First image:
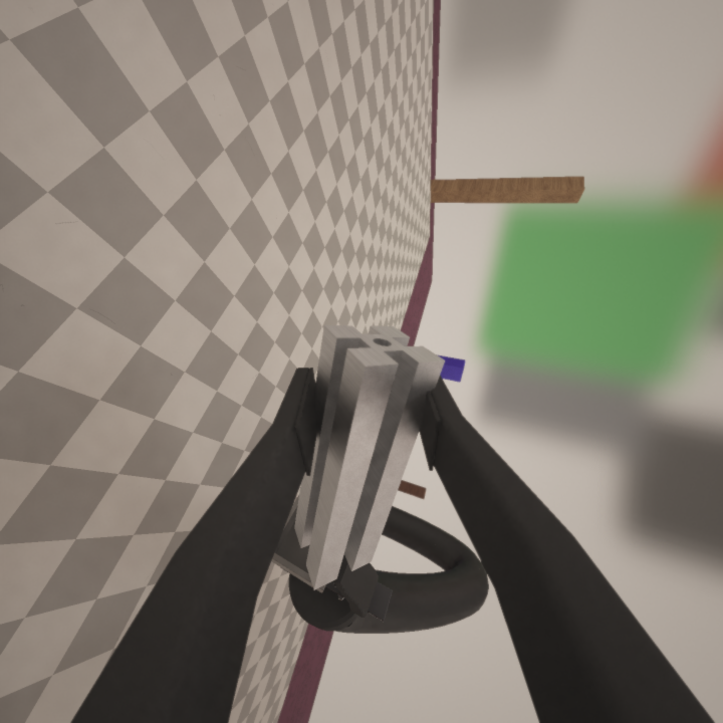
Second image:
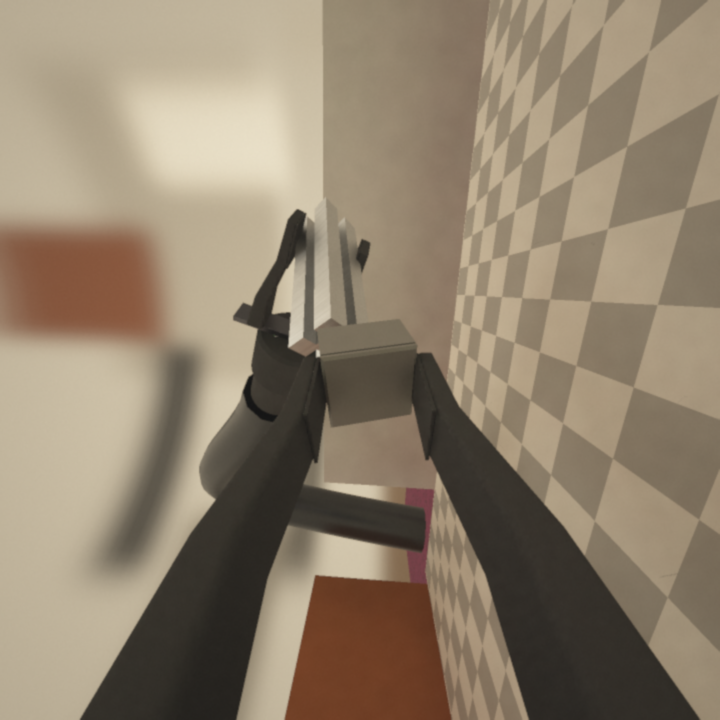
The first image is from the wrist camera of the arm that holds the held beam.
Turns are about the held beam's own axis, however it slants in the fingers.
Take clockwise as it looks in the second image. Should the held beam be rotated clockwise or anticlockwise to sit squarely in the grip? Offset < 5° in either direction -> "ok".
Anticlockwise
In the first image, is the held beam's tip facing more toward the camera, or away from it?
Away
